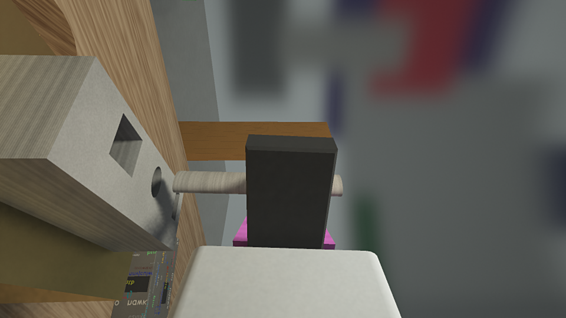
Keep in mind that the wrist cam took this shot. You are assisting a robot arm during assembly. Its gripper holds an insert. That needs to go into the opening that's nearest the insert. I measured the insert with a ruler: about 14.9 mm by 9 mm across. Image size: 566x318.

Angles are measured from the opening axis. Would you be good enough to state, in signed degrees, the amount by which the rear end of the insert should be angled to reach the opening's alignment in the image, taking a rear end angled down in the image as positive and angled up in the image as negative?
-2°

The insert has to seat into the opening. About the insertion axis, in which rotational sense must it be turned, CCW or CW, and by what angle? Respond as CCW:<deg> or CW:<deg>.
CCW:32

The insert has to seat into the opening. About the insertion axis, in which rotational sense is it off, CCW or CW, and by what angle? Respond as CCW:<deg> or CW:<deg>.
CW:32
